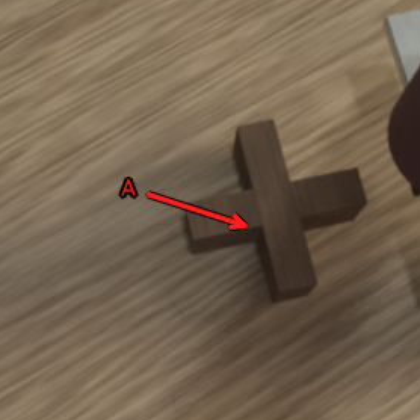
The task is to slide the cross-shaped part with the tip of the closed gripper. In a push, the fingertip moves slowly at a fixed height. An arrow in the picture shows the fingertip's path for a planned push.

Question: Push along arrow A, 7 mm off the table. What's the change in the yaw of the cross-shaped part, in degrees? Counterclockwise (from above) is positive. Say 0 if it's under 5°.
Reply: 25
